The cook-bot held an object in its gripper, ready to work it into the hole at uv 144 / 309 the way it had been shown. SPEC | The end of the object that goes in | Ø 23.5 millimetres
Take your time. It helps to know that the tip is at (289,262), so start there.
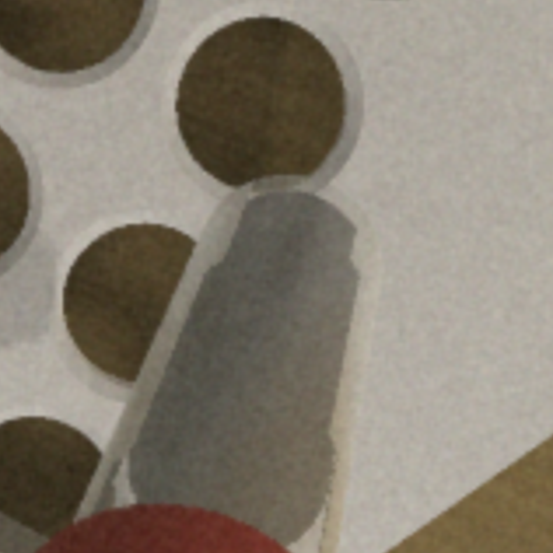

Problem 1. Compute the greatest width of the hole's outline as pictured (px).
168
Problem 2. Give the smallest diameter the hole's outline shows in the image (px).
166
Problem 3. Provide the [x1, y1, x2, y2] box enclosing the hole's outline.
[60, 225, 228, 391]
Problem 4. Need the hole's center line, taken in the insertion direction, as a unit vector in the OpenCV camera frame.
[0.00, -0.29, 0.96]
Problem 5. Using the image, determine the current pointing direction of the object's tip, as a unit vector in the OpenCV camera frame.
[0.17, -0.48, 0.86]
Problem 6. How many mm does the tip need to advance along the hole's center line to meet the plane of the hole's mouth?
Can't tell exactly when looking along the axis: probably 22 to 48 mm. A side view would help.
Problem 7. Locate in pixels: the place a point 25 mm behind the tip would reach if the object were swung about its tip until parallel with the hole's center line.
(305,293)
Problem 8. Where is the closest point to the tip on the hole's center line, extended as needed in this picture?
(142,348)
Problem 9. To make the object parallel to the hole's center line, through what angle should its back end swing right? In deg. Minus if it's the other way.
10
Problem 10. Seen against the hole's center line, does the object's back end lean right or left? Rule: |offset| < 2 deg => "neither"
left
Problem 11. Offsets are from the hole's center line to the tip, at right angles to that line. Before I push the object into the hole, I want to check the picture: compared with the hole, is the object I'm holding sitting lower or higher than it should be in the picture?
higher
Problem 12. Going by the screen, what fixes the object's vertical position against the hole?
Bring it lower
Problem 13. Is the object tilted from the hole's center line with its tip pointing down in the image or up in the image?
up
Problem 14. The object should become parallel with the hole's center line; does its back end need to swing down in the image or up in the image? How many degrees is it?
12 deg up
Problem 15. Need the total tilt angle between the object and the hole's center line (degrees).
16
